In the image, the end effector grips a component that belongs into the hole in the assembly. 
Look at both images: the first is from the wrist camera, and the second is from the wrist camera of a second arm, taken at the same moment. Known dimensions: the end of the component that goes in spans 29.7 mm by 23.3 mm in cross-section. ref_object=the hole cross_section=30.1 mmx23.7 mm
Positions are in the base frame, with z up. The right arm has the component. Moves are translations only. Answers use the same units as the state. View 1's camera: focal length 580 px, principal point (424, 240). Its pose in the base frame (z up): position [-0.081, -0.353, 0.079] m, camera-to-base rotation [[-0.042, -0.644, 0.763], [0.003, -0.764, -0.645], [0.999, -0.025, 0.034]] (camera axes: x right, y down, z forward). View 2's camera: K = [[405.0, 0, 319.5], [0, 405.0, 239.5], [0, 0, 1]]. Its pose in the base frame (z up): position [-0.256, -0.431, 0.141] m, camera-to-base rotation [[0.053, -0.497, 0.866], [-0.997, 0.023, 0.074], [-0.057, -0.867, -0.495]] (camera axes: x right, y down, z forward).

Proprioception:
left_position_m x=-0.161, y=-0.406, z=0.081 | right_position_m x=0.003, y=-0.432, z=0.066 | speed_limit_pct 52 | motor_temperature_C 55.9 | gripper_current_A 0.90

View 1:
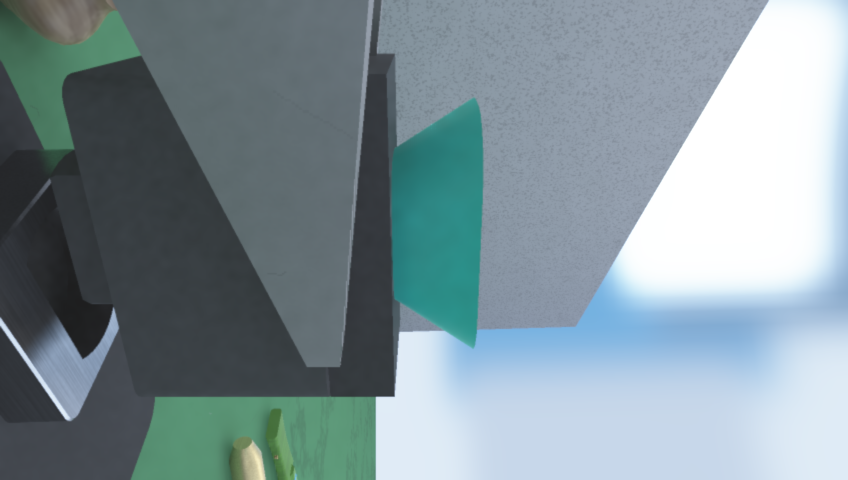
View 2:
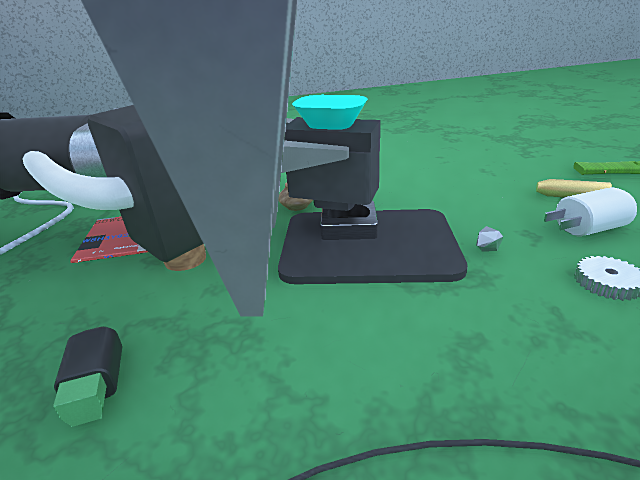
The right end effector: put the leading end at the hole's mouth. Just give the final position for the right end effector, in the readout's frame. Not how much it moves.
x=-0.002, y=-0.442, z=0.062
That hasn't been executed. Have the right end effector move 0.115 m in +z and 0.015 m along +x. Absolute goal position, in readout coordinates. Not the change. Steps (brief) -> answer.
Now at x=0.003, y=-0.432, z=0.066
Move by x=0.015, y=0.000, z=0.115
x: 0.003 + 0.015 = 0.018
y: -0.432 + 0.000 = -0.432
z: 0.066 + 0.115 = 0.181
Answer: x=0.018, y=-0.432, z=0.181
